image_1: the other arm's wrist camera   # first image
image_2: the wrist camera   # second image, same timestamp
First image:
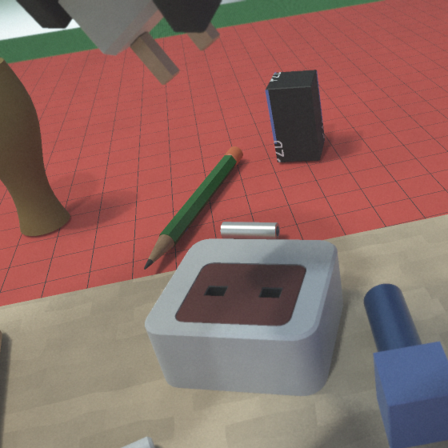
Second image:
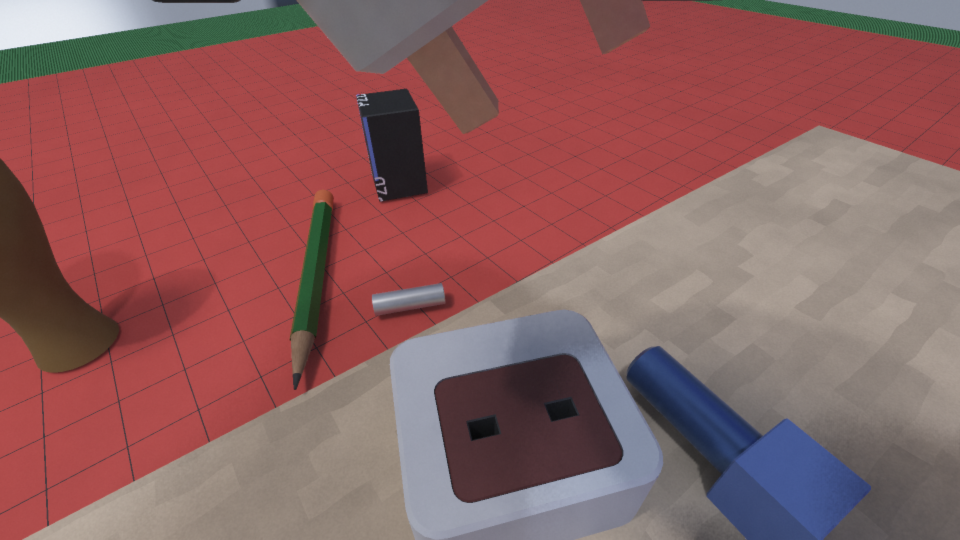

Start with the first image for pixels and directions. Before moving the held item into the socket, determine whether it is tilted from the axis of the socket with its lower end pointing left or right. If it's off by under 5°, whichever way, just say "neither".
Right

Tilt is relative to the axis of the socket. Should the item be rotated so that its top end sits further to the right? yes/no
yes

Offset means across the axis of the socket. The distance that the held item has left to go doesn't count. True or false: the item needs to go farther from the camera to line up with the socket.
False

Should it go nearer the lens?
Yes

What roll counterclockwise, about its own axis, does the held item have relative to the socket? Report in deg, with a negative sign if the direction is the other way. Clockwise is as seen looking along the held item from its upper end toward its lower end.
-16.3

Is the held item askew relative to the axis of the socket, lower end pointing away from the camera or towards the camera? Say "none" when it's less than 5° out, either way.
Towards

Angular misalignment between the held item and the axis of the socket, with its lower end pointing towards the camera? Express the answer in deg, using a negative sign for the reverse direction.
+17.4

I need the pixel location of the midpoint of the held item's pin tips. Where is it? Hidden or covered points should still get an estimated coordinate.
(190, 62)

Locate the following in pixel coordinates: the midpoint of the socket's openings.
(243, 291)

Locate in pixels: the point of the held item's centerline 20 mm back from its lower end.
(143, 4)

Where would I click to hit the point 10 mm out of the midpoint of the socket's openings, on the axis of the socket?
(238, 271)

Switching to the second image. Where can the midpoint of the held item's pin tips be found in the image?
(548, 81)

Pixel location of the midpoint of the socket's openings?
(523, 418)

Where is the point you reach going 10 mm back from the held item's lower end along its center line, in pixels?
(513, 16)

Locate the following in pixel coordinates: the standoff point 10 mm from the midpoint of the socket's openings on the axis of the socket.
(525, 397)

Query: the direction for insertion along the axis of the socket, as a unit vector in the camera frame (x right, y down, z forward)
[0.02, 0.74, 0.67]

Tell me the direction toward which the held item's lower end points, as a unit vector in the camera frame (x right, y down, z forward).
[0.54, 0.57, 0.62]

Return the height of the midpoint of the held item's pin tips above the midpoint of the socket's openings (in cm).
8.74 cm

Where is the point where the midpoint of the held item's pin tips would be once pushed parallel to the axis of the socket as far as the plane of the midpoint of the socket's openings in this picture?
(520, 409)

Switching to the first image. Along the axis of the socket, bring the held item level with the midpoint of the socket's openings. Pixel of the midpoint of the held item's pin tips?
(244, 287)

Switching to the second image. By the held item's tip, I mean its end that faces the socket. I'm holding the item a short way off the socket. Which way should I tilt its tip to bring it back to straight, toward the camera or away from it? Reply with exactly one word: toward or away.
toward

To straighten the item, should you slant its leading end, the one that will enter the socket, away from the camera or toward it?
toward
